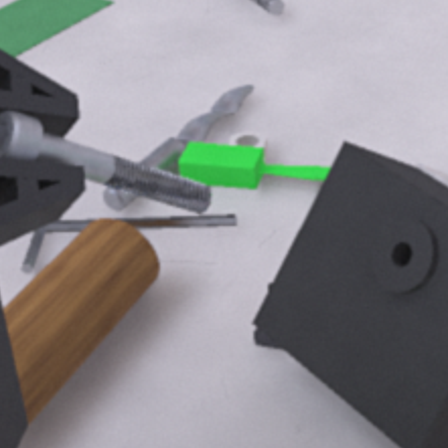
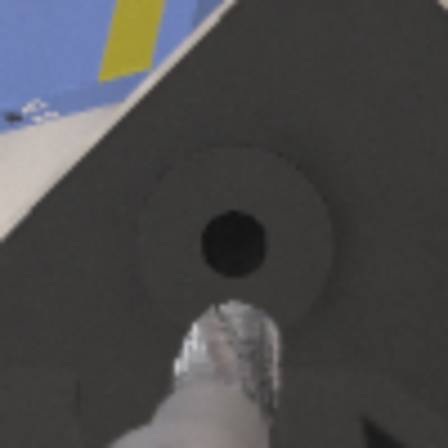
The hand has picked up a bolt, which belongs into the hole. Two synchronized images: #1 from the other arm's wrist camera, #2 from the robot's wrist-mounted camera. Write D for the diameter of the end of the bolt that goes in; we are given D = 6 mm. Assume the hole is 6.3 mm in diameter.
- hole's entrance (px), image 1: [401, 254]
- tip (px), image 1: [202, 199]
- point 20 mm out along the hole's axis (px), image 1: [349, 241]
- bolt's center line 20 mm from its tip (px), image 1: [119, 173]
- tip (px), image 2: [235, 349]
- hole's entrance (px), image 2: [234, 244]
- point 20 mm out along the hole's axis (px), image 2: [234, 272]
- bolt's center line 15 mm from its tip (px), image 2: [219, 403]
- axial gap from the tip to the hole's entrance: 66.8 mm
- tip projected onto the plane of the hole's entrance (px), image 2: [233, 228]
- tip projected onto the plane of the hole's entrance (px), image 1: [406, 252]
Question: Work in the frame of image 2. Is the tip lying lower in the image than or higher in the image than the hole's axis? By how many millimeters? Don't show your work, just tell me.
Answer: 1.5 mm higher
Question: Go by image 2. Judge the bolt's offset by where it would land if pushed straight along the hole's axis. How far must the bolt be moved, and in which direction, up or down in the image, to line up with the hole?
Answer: 1.5 mm down
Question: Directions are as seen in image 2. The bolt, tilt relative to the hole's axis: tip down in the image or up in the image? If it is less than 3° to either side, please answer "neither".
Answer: neither
